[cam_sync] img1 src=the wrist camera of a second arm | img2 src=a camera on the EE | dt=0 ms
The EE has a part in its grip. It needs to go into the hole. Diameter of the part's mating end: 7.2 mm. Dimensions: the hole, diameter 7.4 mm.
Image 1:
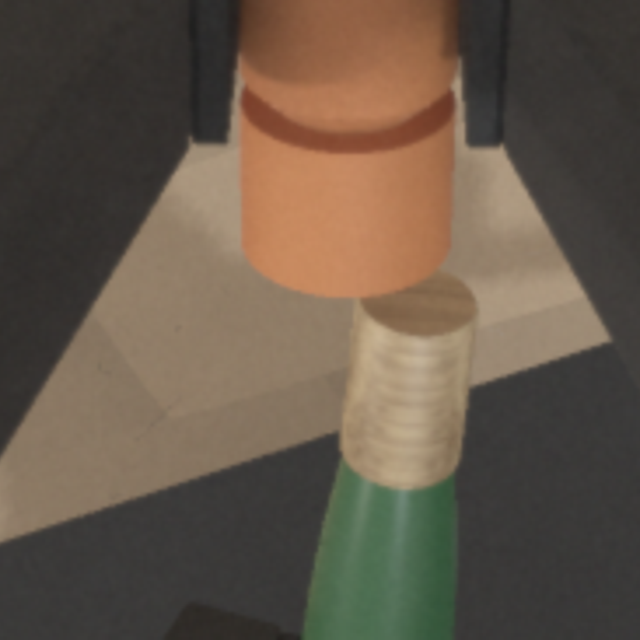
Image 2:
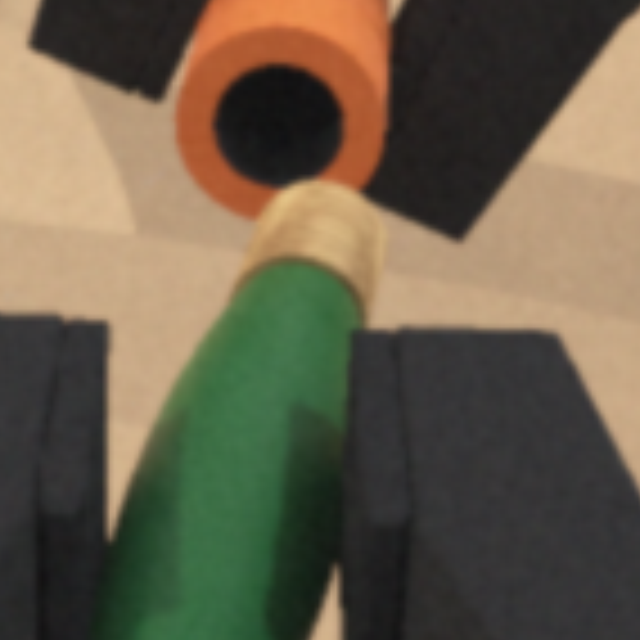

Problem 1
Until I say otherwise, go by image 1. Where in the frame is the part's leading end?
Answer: (417, 299)

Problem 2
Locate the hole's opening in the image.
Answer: (346, 236)

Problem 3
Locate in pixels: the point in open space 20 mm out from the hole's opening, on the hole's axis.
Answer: (341, 530)

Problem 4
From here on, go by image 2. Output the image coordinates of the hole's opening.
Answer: (279, 126)

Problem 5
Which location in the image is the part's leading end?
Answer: (321, 241)

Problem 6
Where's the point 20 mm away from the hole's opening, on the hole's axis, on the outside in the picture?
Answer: (255, 268)

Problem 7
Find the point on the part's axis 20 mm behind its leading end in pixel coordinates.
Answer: (270, 403)

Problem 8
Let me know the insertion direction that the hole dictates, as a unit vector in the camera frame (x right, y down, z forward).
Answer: [0.08, -0.43, 0.90]

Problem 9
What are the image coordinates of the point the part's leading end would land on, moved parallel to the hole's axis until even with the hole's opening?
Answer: (325, 200)

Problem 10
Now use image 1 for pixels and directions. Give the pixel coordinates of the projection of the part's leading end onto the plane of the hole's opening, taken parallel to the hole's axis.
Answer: (420, 209)

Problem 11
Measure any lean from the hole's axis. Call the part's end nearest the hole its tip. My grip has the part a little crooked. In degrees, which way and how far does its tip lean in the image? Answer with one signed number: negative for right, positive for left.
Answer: -4°

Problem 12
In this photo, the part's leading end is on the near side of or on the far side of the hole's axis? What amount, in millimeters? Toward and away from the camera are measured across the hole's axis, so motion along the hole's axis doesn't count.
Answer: 2.9 mm to the far side

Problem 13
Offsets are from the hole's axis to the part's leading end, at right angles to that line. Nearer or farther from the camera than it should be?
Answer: farther

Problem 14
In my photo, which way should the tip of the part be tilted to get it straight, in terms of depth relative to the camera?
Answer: Away from the camera

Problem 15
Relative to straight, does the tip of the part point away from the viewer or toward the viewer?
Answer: toward
